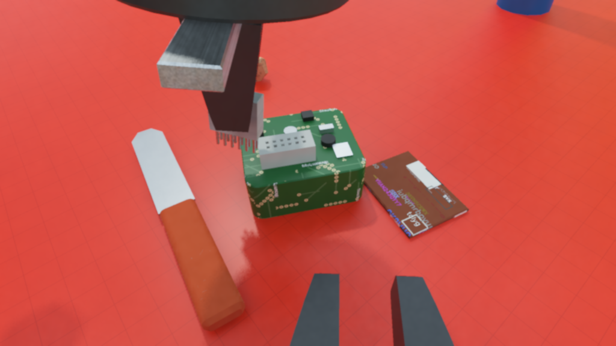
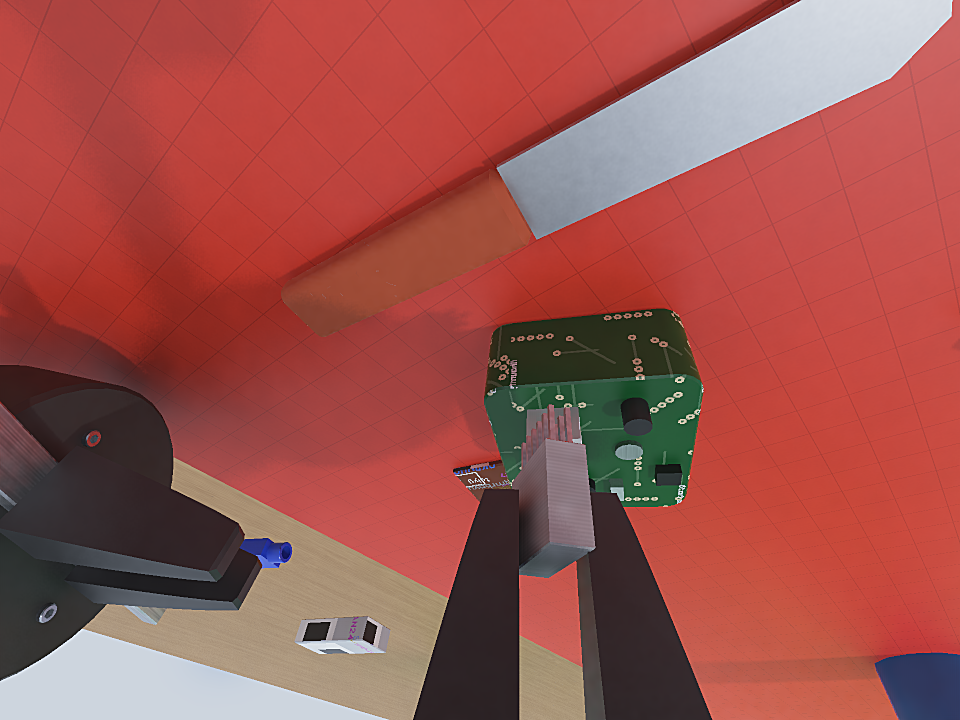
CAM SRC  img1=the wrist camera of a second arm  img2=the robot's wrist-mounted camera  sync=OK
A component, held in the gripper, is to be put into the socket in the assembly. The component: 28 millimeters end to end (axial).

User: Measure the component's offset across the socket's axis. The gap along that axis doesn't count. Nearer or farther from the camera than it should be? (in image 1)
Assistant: nearer

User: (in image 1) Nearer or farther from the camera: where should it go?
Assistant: farther

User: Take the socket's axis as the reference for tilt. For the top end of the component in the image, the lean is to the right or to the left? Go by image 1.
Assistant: right

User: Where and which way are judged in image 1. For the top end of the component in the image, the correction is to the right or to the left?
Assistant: left

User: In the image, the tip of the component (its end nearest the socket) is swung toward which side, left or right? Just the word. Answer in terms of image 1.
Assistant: left

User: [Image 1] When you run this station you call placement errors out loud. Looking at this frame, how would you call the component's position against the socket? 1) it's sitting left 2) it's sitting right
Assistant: 1

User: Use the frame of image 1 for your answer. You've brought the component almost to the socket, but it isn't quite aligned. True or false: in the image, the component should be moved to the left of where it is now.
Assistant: False

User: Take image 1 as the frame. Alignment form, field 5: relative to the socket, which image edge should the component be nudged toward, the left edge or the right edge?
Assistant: Right edge

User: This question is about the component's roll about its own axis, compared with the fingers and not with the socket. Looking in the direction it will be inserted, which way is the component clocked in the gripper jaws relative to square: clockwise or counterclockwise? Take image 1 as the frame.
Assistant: Clockwise

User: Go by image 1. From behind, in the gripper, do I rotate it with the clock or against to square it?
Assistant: against

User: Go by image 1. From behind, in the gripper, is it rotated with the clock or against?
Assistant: with

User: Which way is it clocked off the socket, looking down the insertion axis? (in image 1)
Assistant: Clockwise

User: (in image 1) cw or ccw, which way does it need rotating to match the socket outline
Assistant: ccw

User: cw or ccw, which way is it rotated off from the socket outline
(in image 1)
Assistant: cw
